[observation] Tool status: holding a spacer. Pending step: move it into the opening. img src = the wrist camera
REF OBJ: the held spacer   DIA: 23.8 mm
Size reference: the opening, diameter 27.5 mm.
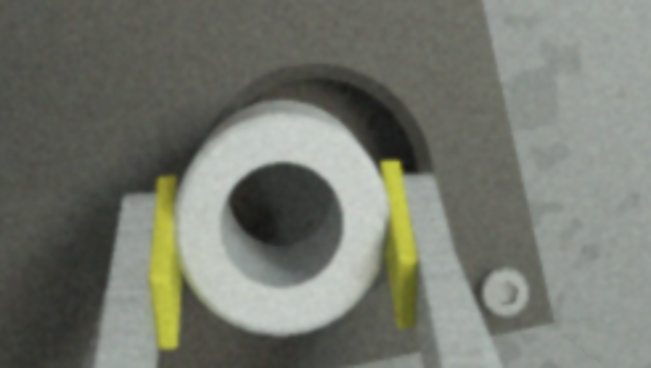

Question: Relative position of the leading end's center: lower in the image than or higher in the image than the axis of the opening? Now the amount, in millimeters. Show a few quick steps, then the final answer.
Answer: Leading end at (280, 192), opening at (314, 183)
Gap along the axis ≈ 1.2 mm
Pushed straight in, it lands at (281, 191)
Its miss has a component of 7.5 px down in the image
Scale that way ≈ 7.73 px/mm
Offset = 7.5 / 7.73 = 1.0 mm
Answer: Lower, 1.0 mm

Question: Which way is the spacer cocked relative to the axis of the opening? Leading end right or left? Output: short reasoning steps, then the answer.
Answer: Leading end at (280, 192)
20 mm back along its center line: (282, 219)
If it were straight, that would be at (265, 221)
The difference has a component of 16.2 px right
At about 8.91 px/mm, that's 16.2 / 8.91 = 1.8 mm
Its back end leans asin(1.8 / 20) = 5° that way, so its leading end points left
Answer: Left
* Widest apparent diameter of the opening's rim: 212 px
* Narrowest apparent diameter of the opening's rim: 207 px
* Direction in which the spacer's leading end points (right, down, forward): [-0.07, 0.09, 0.99]
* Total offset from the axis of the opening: 4.5 mm
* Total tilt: 5°
